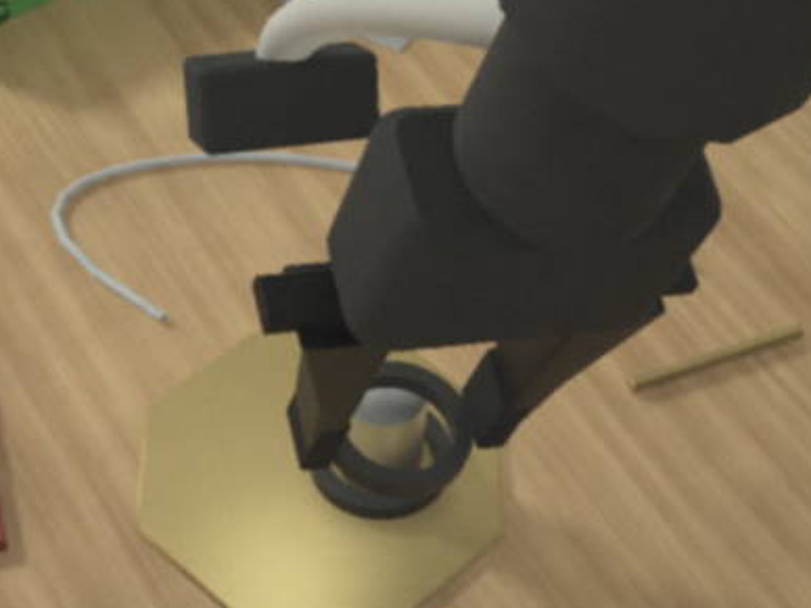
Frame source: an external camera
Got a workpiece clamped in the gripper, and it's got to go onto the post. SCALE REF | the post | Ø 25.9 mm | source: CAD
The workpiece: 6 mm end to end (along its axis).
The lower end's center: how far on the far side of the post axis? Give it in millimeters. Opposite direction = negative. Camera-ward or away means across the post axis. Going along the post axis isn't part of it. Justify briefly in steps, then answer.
Lower end at (394, 434), post at (384, 392)
Gap along the axis ≈ 4.8 mm
Pushed straight on, it lands at (394, 444)
Its miss has a component of 51.3 px to the near side
Scale that way ≈ 2.69 px/mm
Offset = 51.3 / 2.69 = 19.1 mm
So: -19.1

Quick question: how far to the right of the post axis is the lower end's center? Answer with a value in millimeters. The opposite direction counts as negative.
3.9

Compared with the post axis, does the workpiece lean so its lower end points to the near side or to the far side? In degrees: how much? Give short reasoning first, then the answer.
Lower end at (394, 434)
10 mm back along its center line: (402, 414)
If it were straight, that would be at (396, 413)
The difference has a component of 0.6 px to the near side
At about 2.77 px/mm, that's 0.6 / 2.77 = 0.2 mm
Its upper end leans asin(0.2 / 10) = 1° that way, so its lower end points to the far side
So: far side, 1 deg

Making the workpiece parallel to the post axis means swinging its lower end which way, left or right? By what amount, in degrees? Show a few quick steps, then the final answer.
Lower end at (394, 434)
10 mm back along its center line: (402, 414)
If it were straight, that would be at (396, 413)
The difference has a component of 5.9 px right
At about 3.51 px/mm, that's 5.9 / 3.51 = 1.7 mm
Its upper end leans asin(1.7 / 10) = 10° that way, so its lower end points left
So: right, 10 deg

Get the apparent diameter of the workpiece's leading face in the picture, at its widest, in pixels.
153 px

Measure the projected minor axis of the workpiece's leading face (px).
122 px

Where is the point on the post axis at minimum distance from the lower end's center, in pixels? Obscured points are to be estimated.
(385, 382)
